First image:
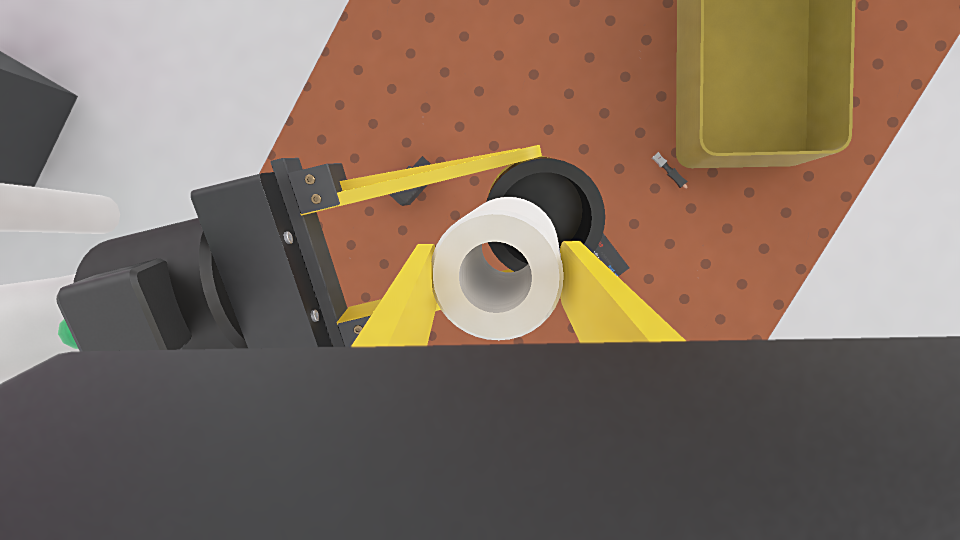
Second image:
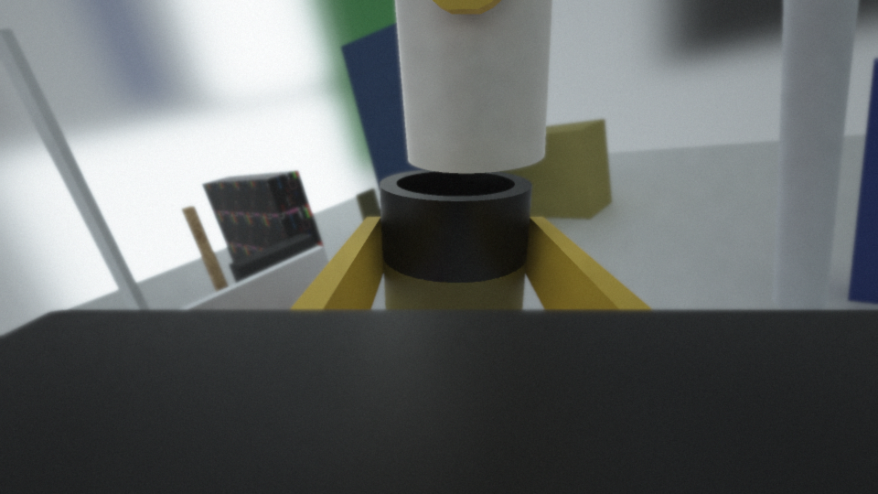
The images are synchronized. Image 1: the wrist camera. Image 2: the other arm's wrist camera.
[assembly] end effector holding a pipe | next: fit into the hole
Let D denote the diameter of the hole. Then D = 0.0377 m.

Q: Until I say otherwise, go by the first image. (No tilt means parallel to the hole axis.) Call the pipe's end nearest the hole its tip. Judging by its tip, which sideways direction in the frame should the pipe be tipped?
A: Left
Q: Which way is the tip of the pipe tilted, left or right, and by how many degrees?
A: Right, 5 degrees
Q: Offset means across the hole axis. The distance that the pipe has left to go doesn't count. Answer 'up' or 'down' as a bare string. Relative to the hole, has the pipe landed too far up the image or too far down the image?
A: down
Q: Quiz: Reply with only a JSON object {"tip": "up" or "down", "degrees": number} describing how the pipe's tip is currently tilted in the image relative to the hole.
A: {"tip": "down", "degrees": 2}
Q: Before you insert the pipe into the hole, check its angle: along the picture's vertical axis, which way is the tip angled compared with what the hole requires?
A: Down
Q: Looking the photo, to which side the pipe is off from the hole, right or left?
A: Left
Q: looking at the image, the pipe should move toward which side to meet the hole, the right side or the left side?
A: the right side
